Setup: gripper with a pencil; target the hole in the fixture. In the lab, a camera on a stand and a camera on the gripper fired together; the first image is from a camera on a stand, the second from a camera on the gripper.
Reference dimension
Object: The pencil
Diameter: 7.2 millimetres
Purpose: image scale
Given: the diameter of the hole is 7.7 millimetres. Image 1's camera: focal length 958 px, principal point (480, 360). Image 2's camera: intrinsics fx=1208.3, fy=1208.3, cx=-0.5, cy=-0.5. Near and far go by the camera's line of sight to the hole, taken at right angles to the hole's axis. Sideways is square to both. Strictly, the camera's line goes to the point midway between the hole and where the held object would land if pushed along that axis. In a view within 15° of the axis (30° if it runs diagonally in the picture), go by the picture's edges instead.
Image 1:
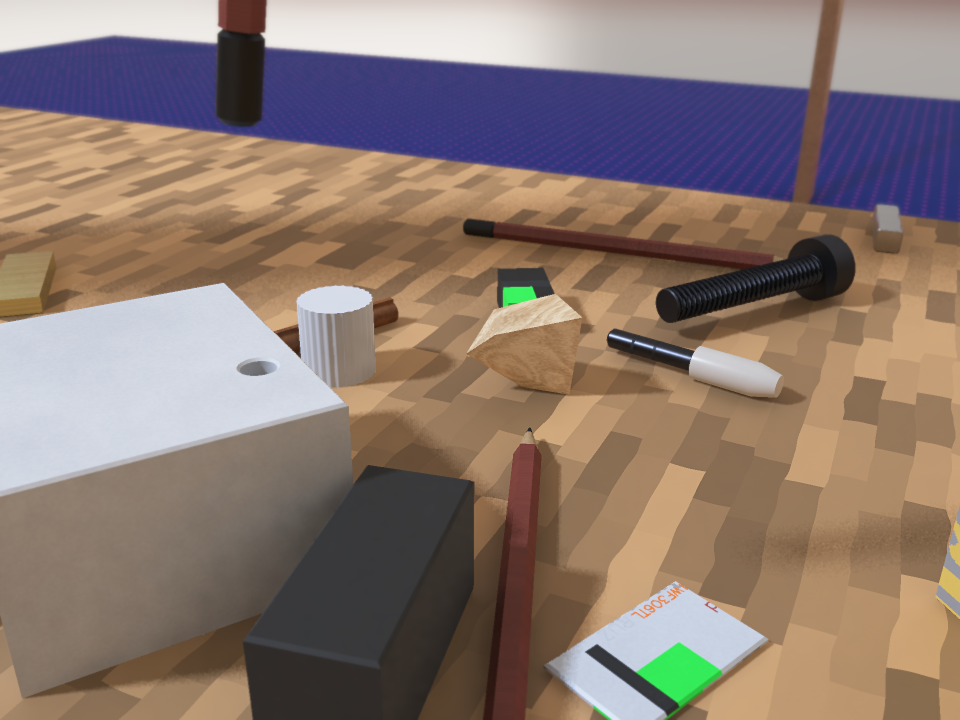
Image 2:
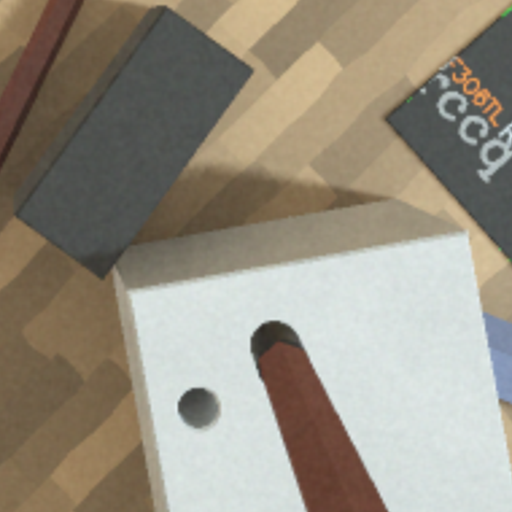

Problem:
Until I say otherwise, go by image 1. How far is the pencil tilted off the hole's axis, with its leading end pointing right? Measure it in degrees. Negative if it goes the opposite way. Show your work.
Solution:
Leading end at (238, 123)
10 mm back along its center line: (240, 58)
If it were straight, that would be at (232, 57)
The difference has a component of 8.6 px right
At about 6.66 px/mm, that's 8.6 / 6.66 = 1.3 mm
Its tail end leans asin(1.3 / 10) = 7° that way, so its leading end points left
Answer: -7

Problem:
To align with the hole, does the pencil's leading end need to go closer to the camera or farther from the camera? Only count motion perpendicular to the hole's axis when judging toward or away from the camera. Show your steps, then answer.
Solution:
Image 1: leading end at (238, 123), hole at (258, 366)
Image 2: leading end at (274, 344), hole at (198, 408)
Let g be the gap along the axis, d the offset away from image 1's camera, and s the offset to the right in image 1
s ≈ 0.9 mm
In image 1 it looks 38.7 mm out along the axis: 0.9 g + 0.43 d = 38.7
In image 2 it looks -3.3 mm out along the axis: 0.33 g + 0.79 d - 0.51 s = -3.3
Solving: g = 55.9 mm, d = -26.9 mm
Answer: farther
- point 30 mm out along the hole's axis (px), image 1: (244, 227)
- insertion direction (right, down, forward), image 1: [-0.01, 0.90, 0.43]
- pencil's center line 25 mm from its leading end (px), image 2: (293, 389)
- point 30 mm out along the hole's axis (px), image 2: (226, 466)
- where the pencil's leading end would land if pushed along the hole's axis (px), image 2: (210, 266)
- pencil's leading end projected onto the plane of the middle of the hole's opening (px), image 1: (269, 428)
